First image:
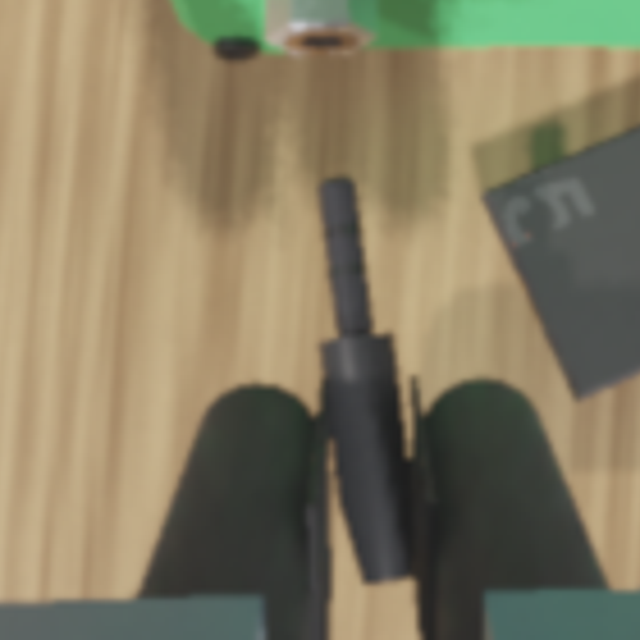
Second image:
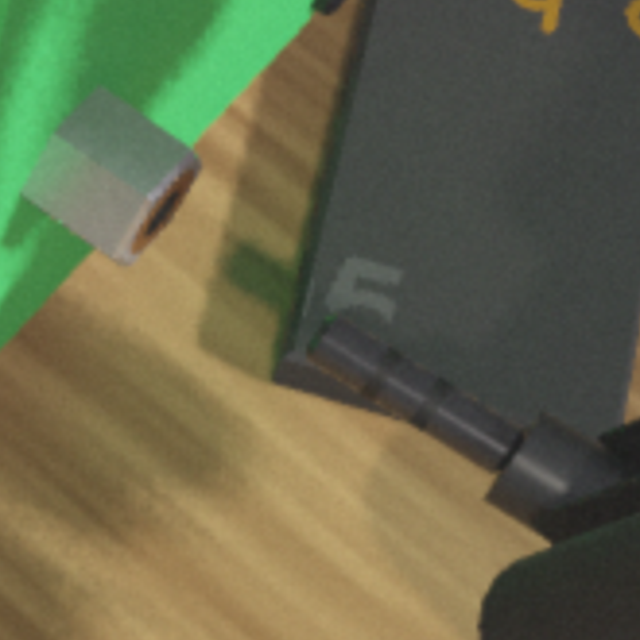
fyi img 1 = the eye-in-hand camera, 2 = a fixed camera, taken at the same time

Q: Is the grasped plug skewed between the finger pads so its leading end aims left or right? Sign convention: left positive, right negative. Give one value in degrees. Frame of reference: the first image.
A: 6

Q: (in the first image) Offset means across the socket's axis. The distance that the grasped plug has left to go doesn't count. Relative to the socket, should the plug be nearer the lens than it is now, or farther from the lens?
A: Nearer

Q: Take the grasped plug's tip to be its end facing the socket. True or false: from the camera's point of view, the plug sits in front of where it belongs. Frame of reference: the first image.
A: False

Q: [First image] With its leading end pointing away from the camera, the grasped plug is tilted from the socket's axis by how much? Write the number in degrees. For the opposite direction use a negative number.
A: -4

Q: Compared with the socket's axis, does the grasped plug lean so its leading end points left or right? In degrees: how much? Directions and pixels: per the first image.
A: 6° left

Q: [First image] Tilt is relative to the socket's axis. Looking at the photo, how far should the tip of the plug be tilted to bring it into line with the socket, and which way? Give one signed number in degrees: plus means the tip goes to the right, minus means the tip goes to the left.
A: 6°
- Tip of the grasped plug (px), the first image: (335,179)
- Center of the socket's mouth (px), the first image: (321,41)
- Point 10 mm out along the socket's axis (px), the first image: (324,152)
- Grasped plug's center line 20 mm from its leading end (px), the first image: (364,406)
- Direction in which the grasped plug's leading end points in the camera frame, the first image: [-0.13, -0.99, -0.07]
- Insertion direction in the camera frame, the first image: [-0.02, -1.00, -0.01]
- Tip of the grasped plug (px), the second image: (316,332)
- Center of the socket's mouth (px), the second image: (162,212)
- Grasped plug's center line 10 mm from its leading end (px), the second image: (456,420)
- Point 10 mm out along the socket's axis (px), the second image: (293,303)
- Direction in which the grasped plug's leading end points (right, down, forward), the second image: [-0.81, -0.54, 0.23]
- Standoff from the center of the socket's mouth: 11.8 mm
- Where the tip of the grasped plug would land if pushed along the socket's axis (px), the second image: (162,225)
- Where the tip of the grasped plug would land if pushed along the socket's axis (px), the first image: (332,50)

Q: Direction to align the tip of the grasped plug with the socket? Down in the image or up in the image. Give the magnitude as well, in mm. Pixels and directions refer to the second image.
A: 0.7 mm up

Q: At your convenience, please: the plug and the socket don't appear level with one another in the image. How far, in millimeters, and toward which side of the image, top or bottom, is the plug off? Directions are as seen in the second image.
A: Toward the bottom, 0.7 mm

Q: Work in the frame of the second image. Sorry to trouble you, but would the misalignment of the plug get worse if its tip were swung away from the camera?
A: No

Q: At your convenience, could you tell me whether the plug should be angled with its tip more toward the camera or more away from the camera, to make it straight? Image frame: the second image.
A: Away
